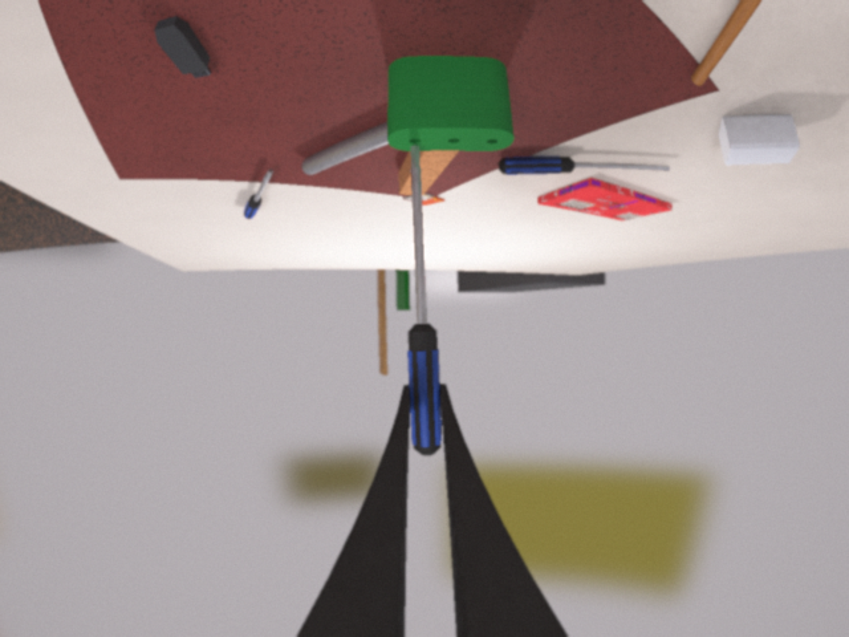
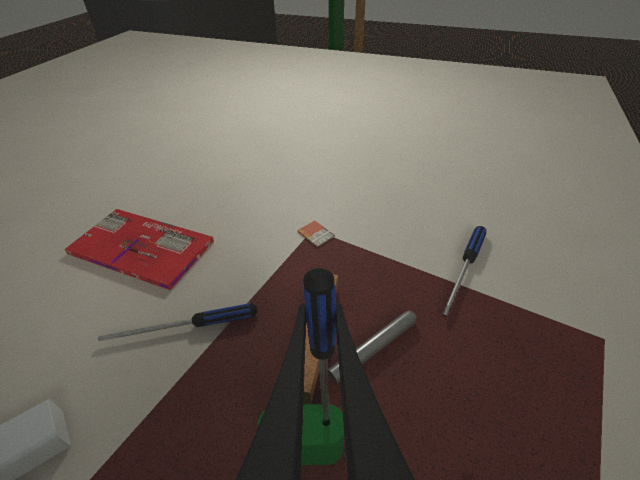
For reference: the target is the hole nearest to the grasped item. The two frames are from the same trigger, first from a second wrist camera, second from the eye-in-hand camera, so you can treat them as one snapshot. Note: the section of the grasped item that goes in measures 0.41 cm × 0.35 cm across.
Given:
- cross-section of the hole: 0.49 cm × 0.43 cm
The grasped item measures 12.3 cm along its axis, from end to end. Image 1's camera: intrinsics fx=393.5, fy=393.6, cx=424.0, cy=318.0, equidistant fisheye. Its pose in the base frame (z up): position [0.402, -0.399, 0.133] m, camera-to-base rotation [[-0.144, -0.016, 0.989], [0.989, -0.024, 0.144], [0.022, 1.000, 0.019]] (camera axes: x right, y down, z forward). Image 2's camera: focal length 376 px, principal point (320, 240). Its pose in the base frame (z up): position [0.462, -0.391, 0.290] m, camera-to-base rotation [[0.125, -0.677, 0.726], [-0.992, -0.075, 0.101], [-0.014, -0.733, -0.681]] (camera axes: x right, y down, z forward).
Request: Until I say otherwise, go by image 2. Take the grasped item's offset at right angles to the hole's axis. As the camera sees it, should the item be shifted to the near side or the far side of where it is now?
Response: the near side

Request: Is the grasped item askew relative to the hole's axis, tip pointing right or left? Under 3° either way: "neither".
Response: neither

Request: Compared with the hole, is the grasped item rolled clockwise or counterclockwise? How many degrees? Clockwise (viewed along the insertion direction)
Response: Hard to tell from this view: somewhere between 18° clockwise and 14° counterclockwise. A closer look or another angle would help.
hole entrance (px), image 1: (414, 141)
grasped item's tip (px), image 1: (415, 146)
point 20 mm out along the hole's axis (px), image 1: (415, 187)
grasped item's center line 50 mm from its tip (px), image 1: (419, 267)
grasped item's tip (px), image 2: (326, 417)
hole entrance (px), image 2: (326, 422)
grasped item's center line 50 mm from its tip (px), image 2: (323, 374)
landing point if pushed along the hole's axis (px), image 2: (326, 418)
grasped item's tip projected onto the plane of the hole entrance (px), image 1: (414, 143)

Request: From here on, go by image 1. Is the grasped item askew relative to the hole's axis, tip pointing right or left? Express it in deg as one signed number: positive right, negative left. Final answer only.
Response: -1
